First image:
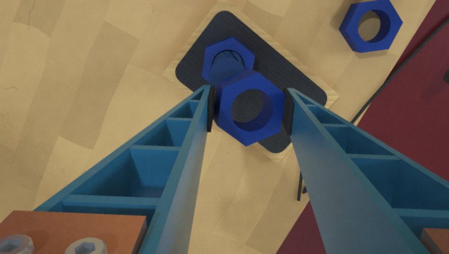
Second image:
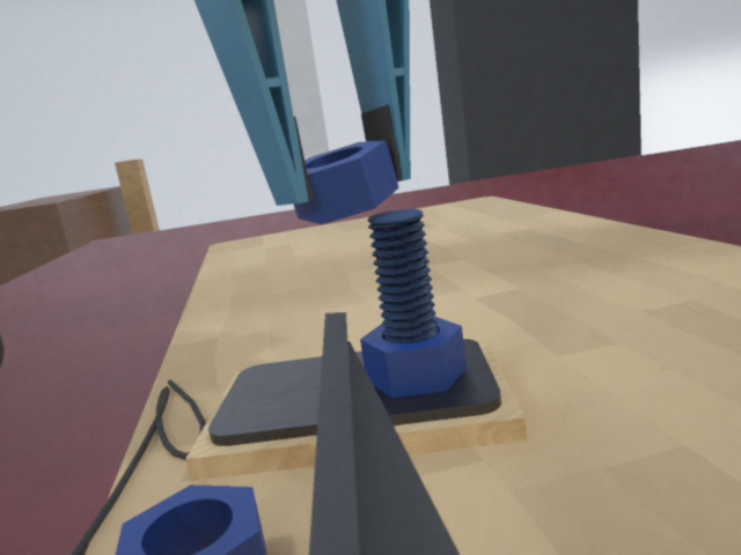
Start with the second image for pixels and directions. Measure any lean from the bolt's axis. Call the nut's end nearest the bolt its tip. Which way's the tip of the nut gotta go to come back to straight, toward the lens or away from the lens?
Toward
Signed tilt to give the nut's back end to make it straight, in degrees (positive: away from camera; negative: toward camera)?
+8°
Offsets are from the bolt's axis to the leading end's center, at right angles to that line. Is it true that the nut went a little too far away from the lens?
Yes
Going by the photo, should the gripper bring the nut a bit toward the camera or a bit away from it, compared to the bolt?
A bit toward the camera, 4 mm.
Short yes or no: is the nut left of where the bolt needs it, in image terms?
Yes
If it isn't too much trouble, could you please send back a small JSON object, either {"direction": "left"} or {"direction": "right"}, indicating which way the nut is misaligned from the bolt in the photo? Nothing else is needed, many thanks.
{"direction": "left"}
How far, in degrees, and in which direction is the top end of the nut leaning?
9° to the left
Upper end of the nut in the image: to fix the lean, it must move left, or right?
right
